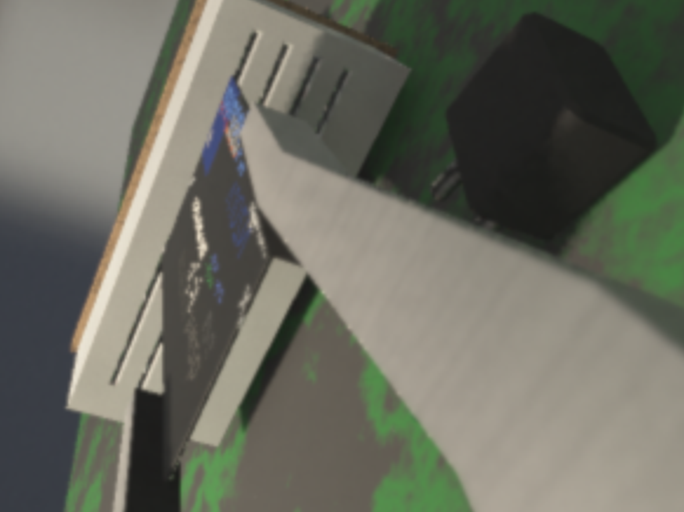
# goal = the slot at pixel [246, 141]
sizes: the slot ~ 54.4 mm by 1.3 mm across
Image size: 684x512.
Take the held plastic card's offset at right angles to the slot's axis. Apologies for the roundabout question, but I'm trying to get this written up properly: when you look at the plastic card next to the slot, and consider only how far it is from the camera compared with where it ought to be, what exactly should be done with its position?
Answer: Move it closer to the camera
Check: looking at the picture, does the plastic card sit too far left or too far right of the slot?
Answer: Too far left
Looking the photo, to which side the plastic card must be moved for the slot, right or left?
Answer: Right
